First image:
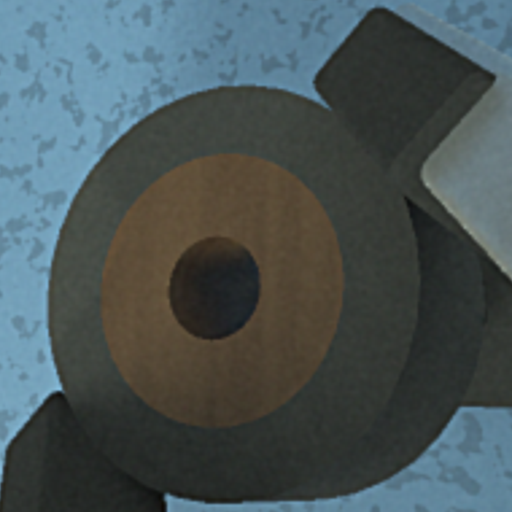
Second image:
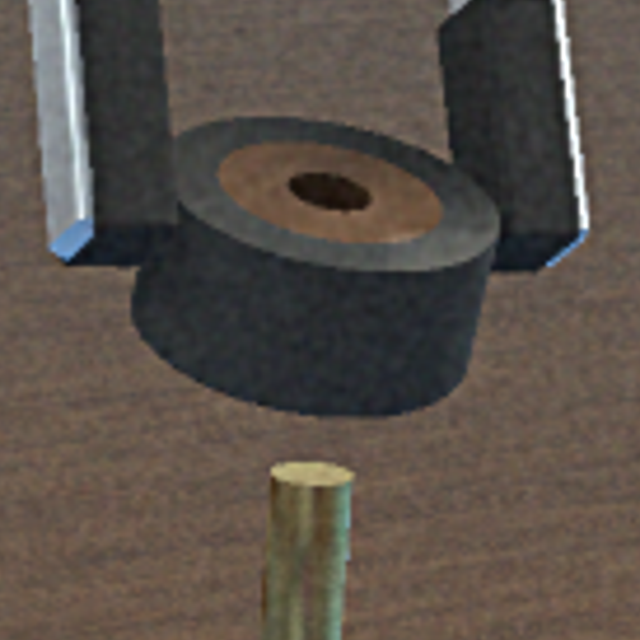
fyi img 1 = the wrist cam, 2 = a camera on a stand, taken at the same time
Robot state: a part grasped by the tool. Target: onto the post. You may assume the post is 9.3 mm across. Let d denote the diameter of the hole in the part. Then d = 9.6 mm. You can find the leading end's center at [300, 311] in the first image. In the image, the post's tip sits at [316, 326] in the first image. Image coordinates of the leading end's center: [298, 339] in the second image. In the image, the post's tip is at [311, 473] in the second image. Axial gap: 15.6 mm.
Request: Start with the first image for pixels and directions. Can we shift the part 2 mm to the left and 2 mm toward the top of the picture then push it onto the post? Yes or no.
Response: No. That move goes the wrong way. Tilt the part's rear end 11° to the right and 7° toward the bottom of the picture, pivoting on its leading end. Move the part 2 mm to the left and 2 mm toward the bottom of the picture. Then push it straight on.
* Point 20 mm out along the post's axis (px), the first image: [271, 330]
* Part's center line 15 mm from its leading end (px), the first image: [231, 292]
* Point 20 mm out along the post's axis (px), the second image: [324, 300]
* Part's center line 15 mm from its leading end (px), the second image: [324, 219]
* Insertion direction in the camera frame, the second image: [-0.08, 0.99, 0.15]
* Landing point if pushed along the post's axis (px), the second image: [288, 474]
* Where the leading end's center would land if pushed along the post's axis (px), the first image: [332, 310]
